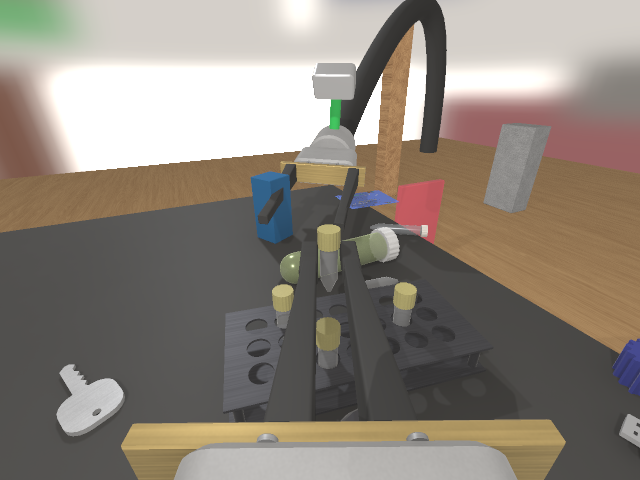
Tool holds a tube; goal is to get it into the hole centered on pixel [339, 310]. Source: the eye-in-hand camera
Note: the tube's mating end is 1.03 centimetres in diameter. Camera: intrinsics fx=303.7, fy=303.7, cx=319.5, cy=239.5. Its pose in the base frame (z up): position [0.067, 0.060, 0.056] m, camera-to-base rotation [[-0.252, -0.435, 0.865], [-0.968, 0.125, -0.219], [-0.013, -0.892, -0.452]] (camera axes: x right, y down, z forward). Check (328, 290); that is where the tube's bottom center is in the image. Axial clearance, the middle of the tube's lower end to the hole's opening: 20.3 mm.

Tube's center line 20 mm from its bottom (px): (328, 262)
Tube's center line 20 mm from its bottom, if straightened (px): (328, 262)
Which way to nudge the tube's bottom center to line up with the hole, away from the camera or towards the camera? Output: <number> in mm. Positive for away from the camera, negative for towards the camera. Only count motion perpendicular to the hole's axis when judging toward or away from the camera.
6
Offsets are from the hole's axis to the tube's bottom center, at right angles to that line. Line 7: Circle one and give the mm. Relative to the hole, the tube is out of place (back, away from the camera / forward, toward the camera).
Forward, toward the camera, 6 mm
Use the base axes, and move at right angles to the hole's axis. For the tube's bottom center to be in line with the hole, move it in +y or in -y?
-y
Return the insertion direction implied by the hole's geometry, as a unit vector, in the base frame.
[0.00, 0.00, -1.00]
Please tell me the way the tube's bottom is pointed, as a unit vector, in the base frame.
[0.00, 0.00, -1.00]
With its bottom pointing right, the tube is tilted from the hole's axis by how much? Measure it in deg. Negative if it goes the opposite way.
0
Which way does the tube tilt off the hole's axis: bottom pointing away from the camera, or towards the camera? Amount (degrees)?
0°
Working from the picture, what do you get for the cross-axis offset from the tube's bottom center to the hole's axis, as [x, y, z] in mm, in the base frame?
[3.3, -8.0, 0.0]
